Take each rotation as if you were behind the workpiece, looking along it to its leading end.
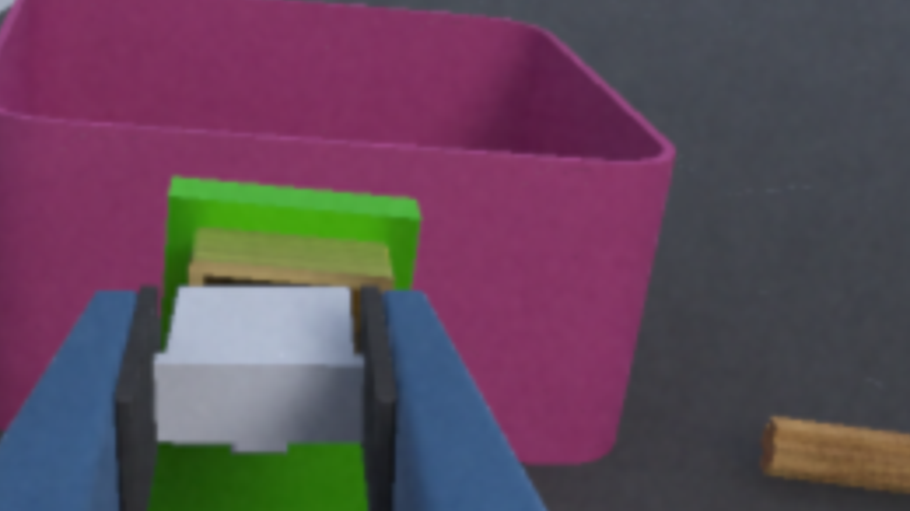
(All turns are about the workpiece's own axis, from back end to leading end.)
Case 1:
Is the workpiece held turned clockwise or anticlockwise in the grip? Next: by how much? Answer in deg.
0°

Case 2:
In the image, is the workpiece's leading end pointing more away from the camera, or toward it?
Away
